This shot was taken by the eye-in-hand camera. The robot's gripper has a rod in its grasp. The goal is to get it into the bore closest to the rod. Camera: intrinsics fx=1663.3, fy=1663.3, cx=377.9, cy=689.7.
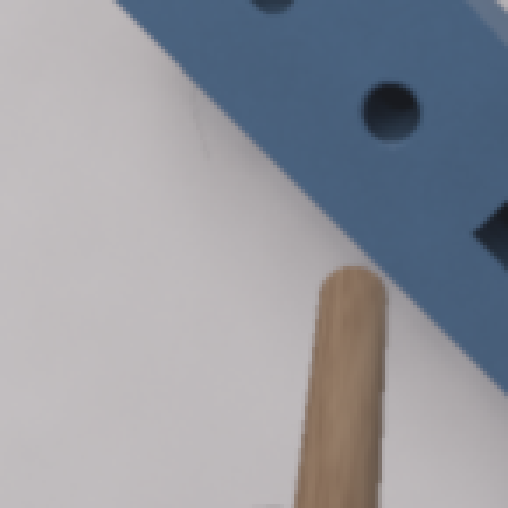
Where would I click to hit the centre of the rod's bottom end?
(353, 299)
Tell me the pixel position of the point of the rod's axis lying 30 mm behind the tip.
(338, 485)
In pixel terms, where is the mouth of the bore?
(391, 114)
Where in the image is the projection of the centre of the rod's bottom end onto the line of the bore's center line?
(343, 252)
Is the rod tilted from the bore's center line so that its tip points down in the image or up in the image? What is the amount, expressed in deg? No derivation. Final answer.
up, 4°
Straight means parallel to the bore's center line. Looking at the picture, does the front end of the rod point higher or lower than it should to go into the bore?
higher
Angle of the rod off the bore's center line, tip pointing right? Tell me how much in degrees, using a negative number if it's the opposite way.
-4
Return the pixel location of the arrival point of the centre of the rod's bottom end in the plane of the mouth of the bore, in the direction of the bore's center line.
(398, 152)
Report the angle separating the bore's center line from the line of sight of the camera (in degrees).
14°
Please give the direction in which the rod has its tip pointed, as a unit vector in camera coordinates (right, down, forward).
[0.02, -0.60, 0.80]
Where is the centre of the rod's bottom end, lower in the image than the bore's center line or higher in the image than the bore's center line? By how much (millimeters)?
lower, 3.8 mm
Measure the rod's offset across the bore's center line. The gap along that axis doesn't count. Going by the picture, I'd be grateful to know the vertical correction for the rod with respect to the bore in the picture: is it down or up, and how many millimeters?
Up, 3.8 mm
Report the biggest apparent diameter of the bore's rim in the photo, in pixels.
60 px
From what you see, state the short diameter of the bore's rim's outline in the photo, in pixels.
57 px
